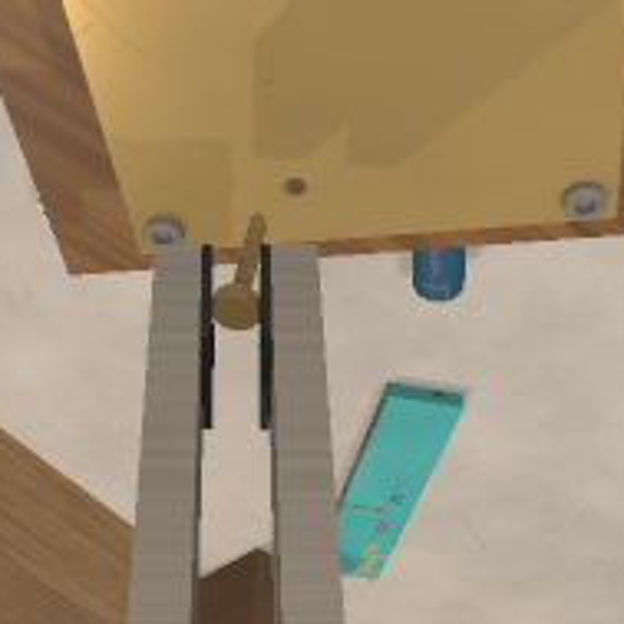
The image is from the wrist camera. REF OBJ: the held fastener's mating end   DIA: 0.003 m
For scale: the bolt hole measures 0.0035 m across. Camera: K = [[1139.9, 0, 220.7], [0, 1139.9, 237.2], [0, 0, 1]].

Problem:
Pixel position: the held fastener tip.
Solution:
(260, 219)
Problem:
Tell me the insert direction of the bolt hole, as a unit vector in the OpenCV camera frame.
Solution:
[0.07, -0.69, 0.72]
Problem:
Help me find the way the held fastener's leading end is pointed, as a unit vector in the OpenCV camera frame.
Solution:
[0.20, -0.69, 0.70]
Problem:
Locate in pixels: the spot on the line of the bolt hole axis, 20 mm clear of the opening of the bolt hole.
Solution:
(291, 278)
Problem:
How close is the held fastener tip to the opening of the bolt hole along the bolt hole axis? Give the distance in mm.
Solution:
9.3 mm
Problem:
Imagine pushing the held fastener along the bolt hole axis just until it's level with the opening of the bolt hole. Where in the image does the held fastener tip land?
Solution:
(262, 179)
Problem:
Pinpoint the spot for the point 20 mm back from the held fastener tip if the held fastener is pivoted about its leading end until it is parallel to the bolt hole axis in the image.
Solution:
(253, 315)
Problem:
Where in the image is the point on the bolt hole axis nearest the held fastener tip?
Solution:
(293, 228)
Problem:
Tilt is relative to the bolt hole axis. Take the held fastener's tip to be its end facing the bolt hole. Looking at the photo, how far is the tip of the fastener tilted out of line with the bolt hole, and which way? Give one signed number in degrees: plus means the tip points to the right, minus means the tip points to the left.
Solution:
8°
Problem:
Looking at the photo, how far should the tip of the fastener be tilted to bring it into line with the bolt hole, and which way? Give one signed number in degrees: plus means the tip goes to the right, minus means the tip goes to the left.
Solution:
-8°
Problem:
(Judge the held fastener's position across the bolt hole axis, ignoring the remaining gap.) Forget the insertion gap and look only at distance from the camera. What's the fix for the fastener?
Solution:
Move it away from the camera.
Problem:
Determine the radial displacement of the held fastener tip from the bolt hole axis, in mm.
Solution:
5.5 mm
